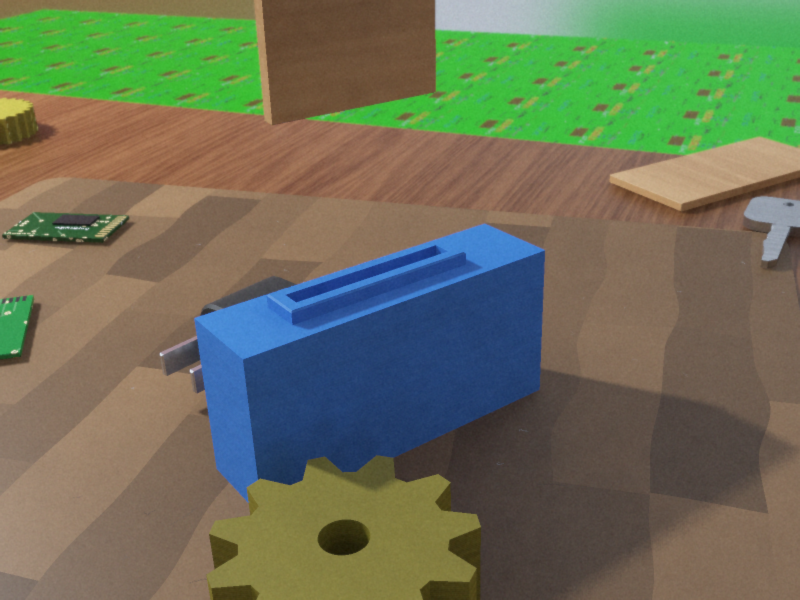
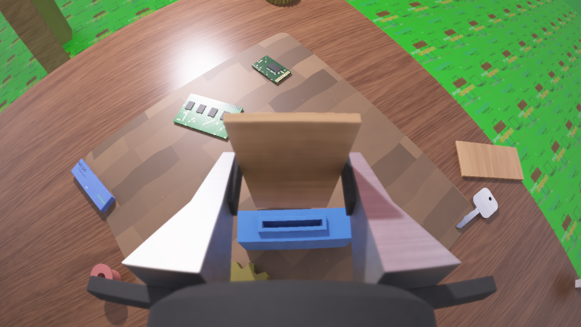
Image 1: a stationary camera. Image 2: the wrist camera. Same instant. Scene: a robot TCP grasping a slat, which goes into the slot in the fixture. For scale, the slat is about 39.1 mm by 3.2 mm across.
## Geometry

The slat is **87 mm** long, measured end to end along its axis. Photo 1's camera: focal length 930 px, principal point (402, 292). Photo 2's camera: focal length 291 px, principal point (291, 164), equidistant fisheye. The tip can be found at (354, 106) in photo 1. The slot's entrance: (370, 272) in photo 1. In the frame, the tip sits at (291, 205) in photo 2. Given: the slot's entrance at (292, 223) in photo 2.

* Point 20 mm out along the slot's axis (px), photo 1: (365, 186)
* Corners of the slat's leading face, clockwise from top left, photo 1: (264, 121), (427, 89), (435, 92), (272, 125)
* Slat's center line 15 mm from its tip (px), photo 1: (350, 32)
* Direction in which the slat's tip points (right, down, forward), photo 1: [0.02, 0.89, 0.45]
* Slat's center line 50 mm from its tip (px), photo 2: (291, 169)
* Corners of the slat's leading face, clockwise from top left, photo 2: (256, 202), (326, 202), (326, 207), (255, 207)
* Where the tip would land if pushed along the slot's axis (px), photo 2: (291, 221)
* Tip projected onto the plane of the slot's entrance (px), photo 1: (363, 270)

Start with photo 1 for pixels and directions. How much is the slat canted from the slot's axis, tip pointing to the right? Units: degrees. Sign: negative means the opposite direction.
-1

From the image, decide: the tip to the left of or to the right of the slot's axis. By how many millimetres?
Left, 1.5 mm

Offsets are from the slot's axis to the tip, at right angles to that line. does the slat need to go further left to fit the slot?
no

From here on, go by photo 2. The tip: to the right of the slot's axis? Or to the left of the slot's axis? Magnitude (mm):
Left, 0.7 mm

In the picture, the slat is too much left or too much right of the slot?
Too much left
